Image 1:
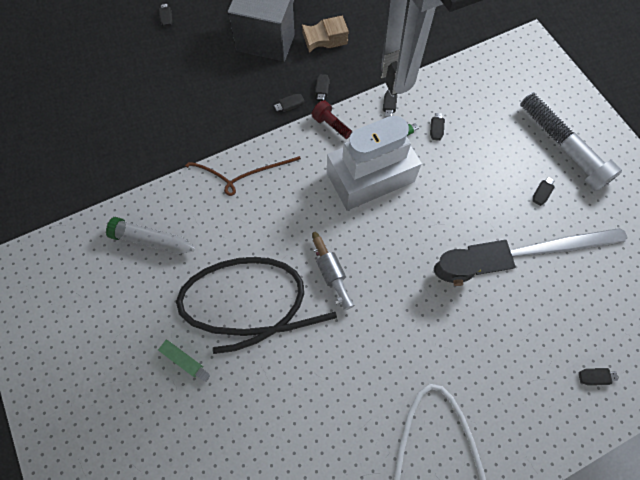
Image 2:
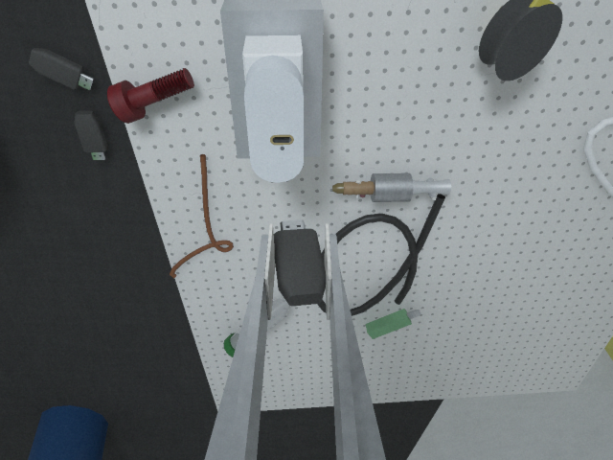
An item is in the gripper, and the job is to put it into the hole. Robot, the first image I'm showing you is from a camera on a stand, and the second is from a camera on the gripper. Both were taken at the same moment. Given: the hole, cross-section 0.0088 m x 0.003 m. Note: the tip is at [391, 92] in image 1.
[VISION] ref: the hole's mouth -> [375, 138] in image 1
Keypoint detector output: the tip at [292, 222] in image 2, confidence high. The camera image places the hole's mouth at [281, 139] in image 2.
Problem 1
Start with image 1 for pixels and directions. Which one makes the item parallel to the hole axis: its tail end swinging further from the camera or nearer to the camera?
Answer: further
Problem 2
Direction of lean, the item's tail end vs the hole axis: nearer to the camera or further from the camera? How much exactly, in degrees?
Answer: nearer, 6°
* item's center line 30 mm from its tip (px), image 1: [396, 69]
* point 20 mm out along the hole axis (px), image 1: [378, 125]
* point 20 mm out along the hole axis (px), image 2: [282, 162]
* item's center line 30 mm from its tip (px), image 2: [304, 292]
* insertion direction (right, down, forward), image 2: [-0.05, -0.64, 0.77]
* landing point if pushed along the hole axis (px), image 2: [288, 132]
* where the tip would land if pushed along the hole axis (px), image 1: [381, 139]
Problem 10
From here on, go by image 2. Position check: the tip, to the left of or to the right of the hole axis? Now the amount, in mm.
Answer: right, 3.0 mm
